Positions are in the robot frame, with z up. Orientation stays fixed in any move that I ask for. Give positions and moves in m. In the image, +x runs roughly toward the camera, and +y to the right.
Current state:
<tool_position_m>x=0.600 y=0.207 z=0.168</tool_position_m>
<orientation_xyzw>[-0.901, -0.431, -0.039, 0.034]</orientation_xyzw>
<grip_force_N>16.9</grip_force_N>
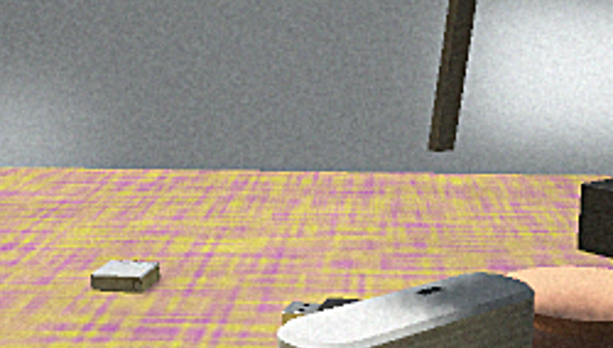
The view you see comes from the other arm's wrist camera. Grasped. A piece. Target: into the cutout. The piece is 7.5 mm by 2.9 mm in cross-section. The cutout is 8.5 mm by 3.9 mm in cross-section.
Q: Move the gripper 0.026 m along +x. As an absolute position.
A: x=0.626 y=0.207 z=0.168
